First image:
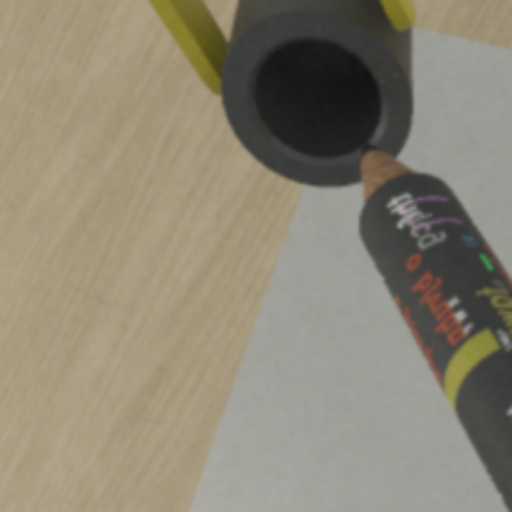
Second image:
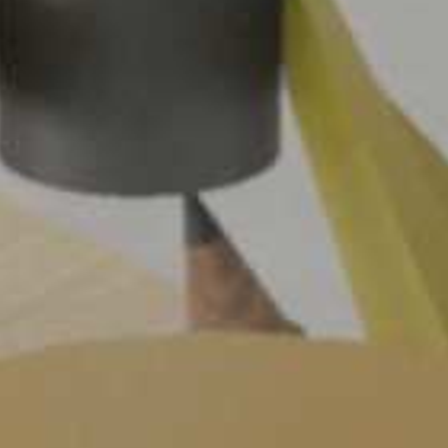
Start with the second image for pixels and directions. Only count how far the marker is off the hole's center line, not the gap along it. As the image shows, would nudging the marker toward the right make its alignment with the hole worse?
Yes

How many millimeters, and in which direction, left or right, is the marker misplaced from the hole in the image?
6 mm, right

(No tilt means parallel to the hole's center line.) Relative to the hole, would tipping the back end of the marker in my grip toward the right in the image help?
No

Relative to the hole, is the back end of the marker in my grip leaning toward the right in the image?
Yes

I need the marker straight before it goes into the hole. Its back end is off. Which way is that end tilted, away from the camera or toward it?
Away from the camera.

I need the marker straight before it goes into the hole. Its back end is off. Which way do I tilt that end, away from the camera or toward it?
Toward the camera.

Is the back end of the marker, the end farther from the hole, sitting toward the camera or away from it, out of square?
Away from it

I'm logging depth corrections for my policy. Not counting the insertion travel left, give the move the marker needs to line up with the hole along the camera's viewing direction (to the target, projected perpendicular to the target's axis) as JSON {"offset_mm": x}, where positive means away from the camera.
{"offset_mm": -6}

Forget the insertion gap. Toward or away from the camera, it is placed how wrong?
Too far away from the camera

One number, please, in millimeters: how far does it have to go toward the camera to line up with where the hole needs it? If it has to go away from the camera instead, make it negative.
+6 mm
